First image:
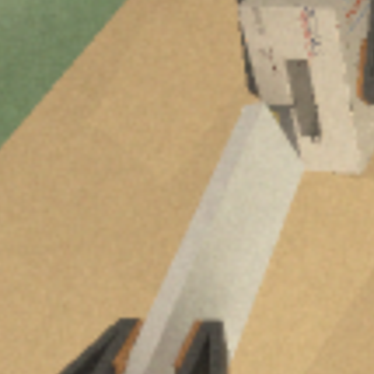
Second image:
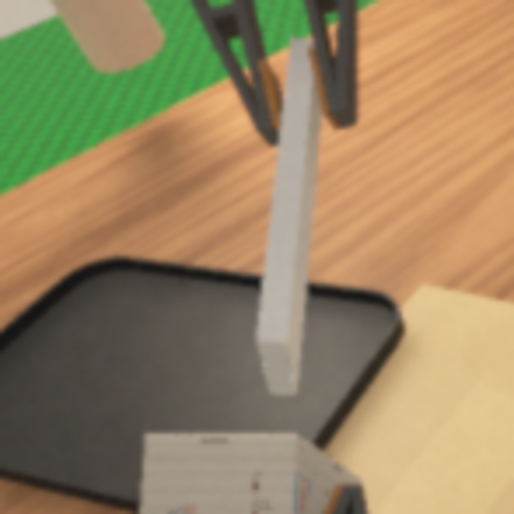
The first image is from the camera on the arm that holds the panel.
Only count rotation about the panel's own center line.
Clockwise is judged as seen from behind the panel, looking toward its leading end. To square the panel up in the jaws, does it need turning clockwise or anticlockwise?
clockwise
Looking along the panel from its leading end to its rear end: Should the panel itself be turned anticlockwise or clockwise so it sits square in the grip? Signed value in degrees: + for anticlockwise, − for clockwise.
19
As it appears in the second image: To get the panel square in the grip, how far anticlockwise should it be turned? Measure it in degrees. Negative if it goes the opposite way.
19
